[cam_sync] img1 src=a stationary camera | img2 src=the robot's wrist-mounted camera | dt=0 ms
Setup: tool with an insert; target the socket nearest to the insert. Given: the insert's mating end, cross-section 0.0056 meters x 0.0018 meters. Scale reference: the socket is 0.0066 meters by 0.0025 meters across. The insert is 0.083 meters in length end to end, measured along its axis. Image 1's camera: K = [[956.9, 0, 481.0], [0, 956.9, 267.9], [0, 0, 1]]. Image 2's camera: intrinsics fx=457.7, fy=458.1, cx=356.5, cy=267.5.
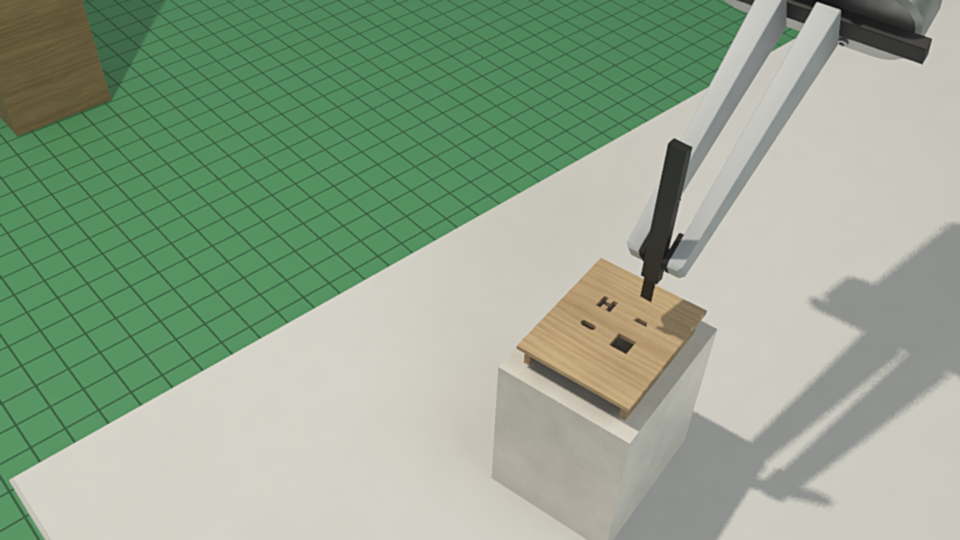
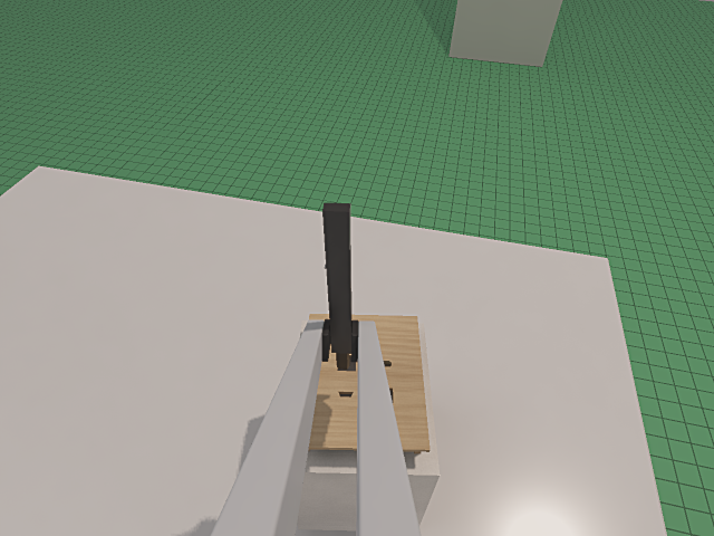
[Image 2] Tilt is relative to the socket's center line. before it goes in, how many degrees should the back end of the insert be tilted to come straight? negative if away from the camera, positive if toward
+2°
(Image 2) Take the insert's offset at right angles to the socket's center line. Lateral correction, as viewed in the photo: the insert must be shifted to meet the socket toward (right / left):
Right
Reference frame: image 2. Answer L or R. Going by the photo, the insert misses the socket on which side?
L
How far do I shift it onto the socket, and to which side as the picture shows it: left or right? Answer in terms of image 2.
1.2 mm to the right
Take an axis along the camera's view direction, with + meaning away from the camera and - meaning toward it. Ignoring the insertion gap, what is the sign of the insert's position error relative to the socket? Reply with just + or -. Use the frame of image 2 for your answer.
+
